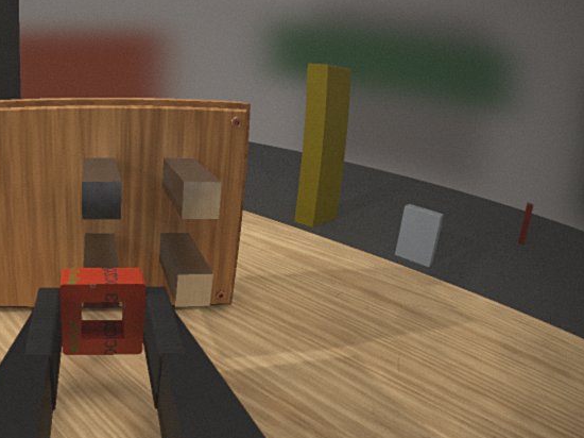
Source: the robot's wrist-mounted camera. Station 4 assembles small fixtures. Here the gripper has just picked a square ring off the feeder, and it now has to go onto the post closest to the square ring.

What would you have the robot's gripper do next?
It's lined up and straight, so slide it straight on.
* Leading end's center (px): (102, 302)
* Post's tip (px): (101, 292)
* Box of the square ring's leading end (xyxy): [62, 267, 142, 335]
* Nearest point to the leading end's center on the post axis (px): (102, 303)
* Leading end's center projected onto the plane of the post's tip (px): (101, 291)
